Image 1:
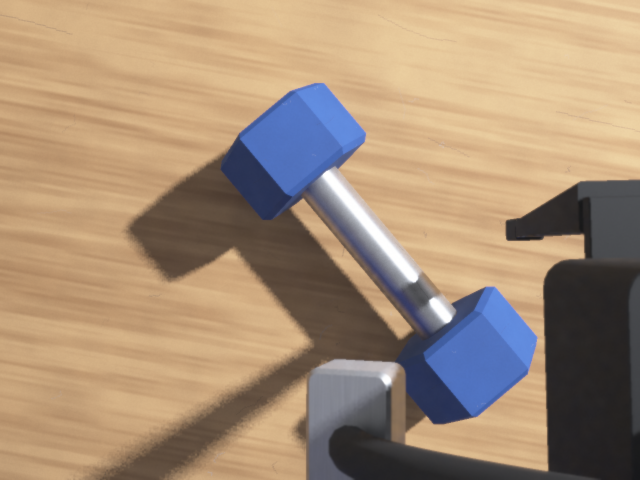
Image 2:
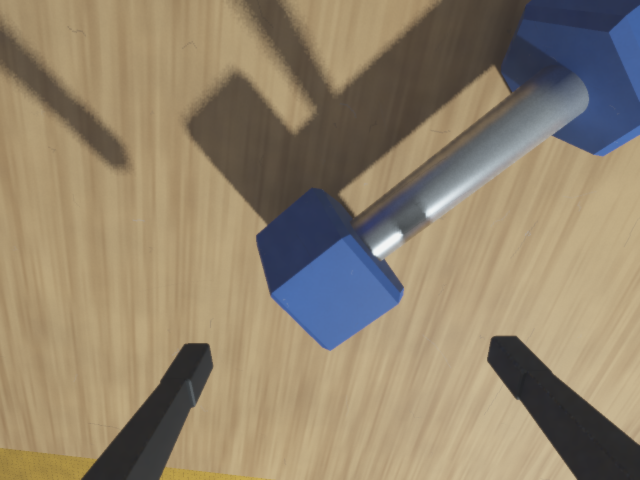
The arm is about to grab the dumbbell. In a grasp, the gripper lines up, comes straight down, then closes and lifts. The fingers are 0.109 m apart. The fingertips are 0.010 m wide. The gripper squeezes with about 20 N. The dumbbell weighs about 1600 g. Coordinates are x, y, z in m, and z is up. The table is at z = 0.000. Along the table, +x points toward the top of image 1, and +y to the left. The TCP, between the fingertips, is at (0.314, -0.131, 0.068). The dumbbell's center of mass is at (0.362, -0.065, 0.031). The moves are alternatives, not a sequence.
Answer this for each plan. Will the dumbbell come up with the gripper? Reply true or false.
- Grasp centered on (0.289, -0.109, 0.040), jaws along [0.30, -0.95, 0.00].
false
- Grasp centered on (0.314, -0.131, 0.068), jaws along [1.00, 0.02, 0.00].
false
